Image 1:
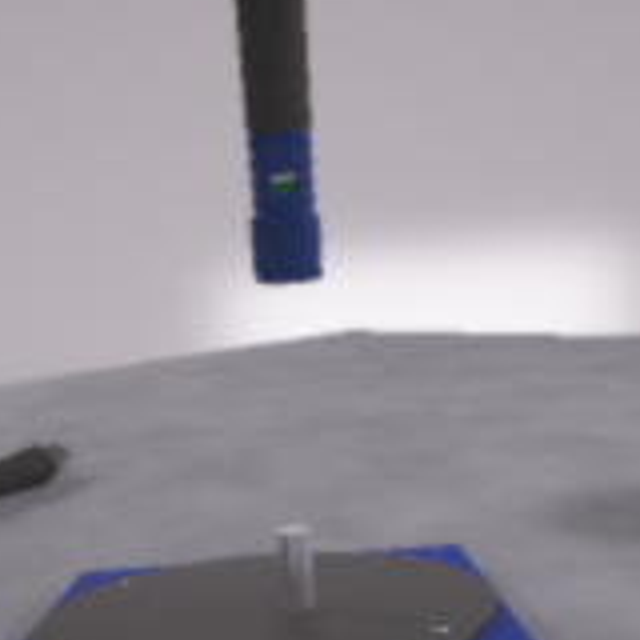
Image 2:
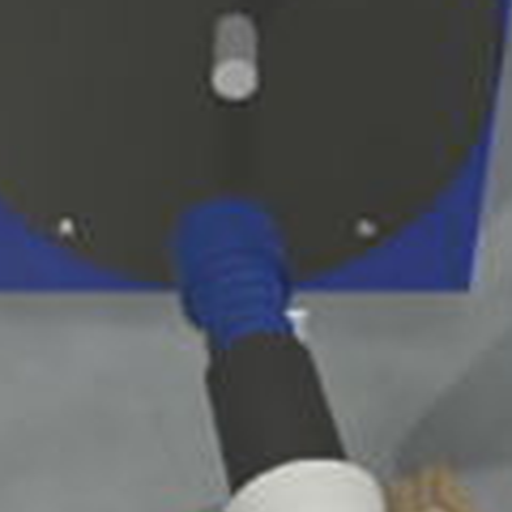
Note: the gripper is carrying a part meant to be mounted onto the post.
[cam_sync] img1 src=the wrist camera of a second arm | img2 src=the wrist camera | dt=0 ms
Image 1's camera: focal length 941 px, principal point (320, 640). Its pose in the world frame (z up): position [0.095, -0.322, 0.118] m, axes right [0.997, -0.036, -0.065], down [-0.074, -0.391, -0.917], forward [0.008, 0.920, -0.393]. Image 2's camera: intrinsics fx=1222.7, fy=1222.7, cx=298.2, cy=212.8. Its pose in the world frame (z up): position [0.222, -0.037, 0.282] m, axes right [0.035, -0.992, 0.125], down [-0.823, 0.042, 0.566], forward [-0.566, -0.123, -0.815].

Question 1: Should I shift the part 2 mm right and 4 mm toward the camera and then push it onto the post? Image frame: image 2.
Not yet. That move goes the wrong way. Swing the part's rear end 10° left, pivoting on its leading end. Move the part 2 mm right and 4 mm away from the camera. Then slide it straight on.
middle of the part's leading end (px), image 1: (288, 280)
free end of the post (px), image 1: (292, 529)
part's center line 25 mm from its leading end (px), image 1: (281, 177)
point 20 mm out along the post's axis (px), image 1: (286, 460)
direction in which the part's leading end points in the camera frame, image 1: [0.06, 0.88, 0.48]
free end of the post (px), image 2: (235, 79)
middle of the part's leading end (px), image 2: (221, 241)
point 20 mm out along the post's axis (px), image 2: (235, 124)
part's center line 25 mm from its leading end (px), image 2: (247, 331)
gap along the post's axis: 68 mm
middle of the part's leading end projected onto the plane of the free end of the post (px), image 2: (223, 61)
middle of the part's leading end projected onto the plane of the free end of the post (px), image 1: (306, 527)
